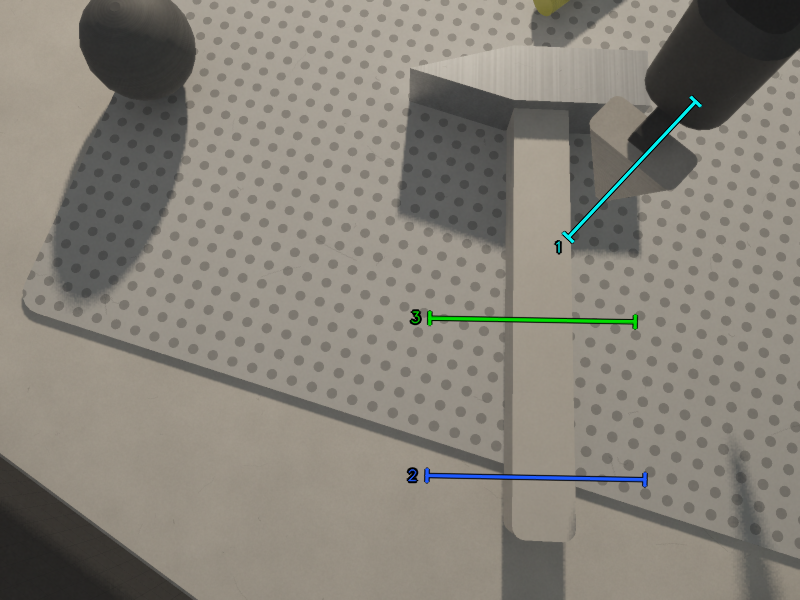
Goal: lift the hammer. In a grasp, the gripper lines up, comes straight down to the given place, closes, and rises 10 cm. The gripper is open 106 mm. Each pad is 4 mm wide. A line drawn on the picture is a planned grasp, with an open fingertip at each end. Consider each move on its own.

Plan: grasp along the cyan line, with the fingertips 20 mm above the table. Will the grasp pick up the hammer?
No.

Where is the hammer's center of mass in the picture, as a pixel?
[545, 112]

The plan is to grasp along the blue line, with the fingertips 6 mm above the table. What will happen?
It swings in the fingers, since they grip too far from its center of mass.
